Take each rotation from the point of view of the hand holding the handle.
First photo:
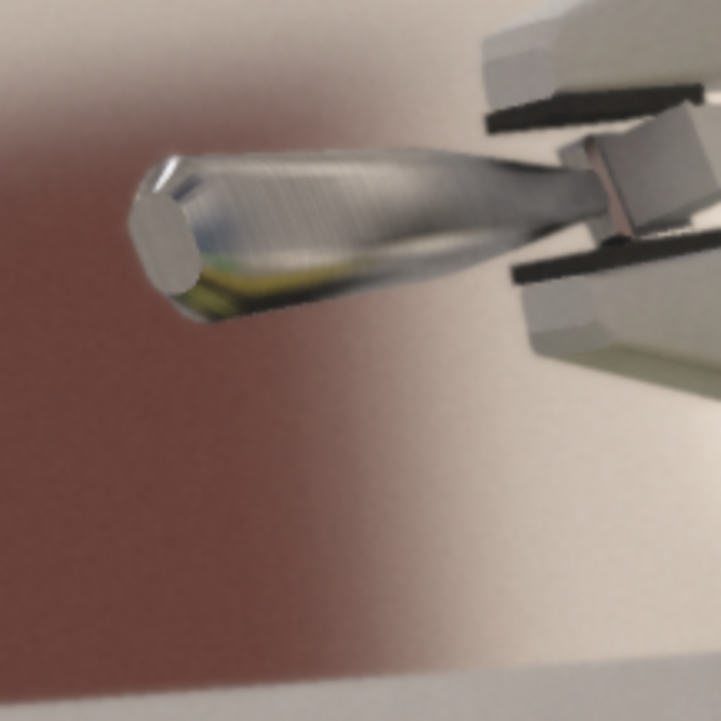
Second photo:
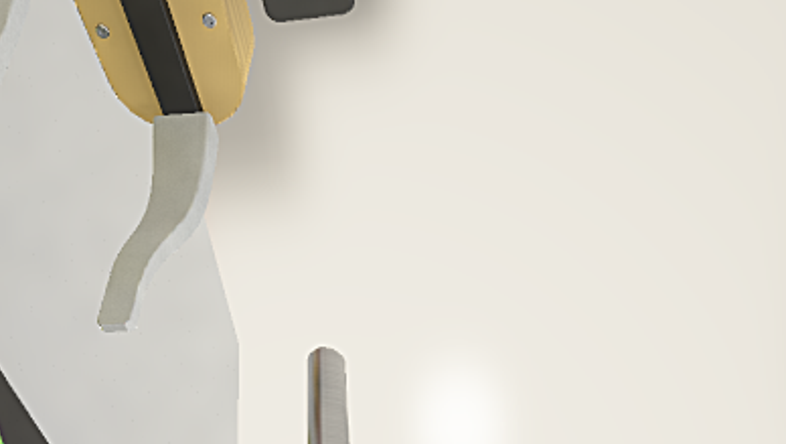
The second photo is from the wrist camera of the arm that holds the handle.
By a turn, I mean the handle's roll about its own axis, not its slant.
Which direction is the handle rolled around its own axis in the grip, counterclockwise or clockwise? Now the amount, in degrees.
13° clockwise
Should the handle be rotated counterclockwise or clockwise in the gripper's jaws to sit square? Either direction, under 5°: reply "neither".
Counterclockwise
